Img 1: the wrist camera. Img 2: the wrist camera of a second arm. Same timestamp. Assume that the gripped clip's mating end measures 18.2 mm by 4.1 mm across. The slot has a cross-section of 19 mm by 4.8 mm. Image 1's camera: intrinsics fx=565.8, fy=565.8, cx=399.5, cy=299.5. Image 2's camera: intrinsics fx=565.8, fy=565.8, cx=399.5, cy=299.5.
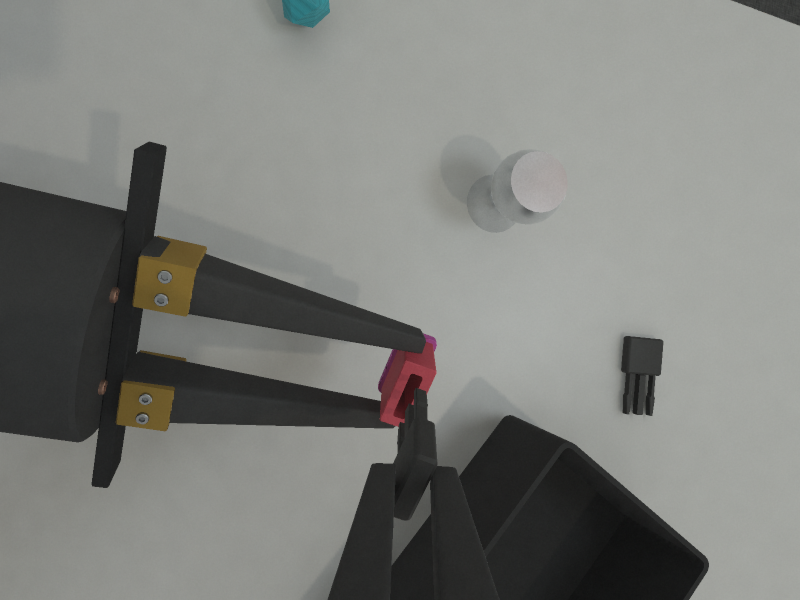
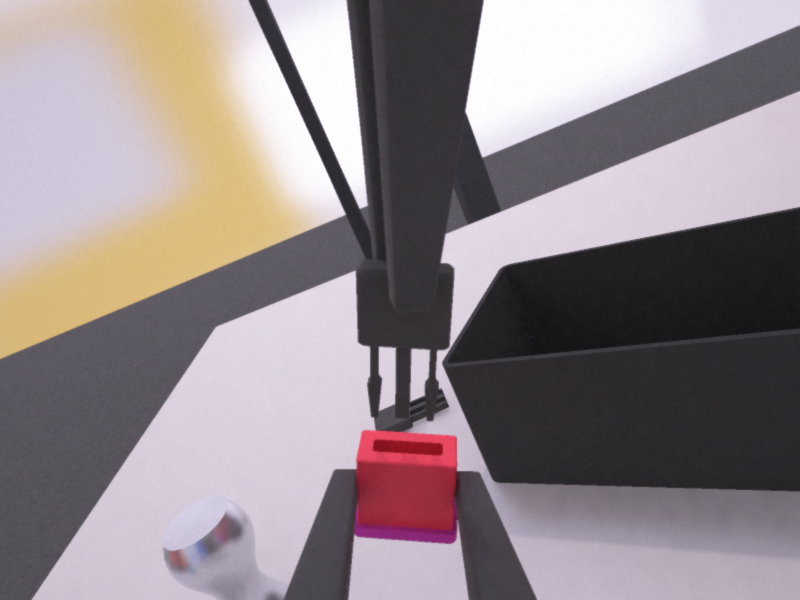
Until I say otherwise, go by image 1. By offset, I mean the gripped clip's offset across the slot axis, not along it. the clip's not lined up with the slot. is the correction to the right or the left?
to the left
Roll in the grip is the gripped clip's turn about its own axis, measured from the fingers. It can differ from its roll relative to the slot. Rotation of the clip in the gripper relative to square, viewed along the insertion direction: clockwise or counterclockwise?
Clockwise
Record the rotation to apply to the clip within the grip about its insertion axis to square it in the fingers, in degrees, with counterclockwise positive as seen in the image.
+19.1°
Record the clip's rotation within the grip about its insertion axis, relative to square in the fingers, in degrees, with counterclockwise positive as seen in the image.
-19.1°
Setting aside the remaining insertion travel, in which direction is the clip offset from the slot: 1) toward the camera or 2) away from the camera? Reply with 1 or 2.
1
